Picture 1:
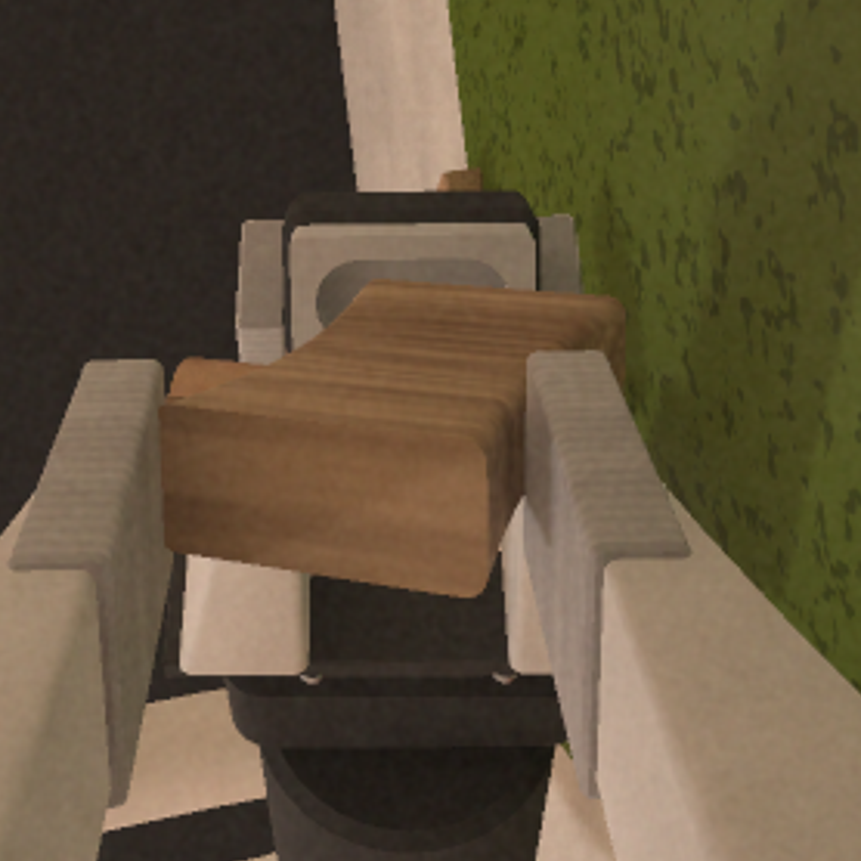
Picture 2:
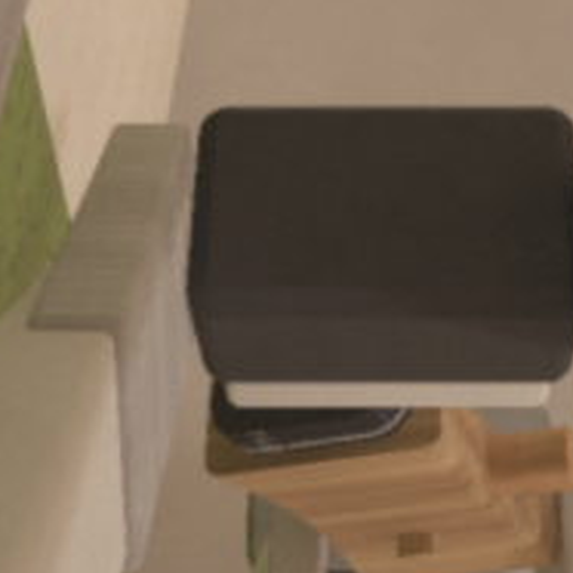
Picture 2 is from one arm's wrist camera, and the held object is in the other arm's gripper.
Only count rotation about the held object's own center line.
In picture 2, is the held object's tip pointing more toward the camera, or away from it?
toward
